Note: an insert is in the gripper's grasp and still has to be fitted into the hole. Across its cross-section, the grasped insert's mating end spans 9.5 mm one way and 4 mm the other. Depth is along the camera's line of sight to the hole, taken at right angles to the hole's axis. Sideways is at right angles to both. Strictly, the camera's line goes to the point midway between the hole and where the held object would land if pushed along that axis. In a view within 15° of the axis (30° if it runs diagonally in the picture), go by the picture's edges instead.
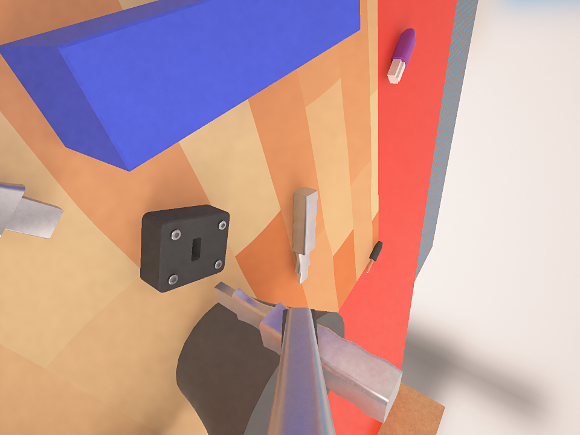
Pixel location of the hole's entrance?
(197, 249)

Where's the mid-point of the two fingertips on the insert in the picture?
(299, 335)

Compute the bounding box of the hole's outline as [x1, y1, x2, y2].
[191, 237, 202, 261]

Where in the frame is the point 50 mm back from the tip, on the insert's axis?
(328, 357)

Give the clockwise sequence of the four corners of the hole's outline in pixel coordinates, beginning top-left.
(193, 239), (202, 237), (200, 259), (191, 261)

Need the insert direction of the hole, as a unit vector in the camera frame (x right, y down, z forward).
[-0.80, -0.28, 0.53]

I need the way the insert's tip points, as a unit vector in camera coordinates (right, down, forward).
[-0.80, -0.29, 0.53]

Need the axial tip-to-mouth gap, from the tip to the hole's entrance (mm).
17.0 mm

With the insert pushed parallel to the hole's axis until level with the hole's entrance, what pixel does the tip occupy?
(192, 275)

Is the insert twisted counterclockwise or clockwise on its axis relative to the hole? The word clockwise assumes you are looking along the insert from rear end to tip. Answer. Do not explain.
Counterclockwise

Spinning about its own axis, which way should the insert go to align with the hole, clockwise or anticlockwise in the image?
It should go clockwise.

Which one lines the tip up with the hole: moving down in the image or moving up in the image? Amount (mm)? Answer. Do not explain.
Up, 10.3 mm

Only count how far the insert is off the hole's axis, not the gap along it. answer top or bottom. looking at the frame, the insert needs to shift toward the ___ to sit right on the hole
top

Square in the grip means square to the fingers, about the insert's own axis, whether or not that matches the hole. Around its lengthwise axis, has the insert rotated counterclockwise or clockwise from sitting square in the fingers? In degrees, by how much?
Counterclockwise, 7°

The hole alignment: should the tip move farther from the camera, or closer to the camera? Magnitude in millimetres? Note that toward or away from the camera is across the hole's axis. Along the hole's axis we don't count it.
Closer, 6.0 mm
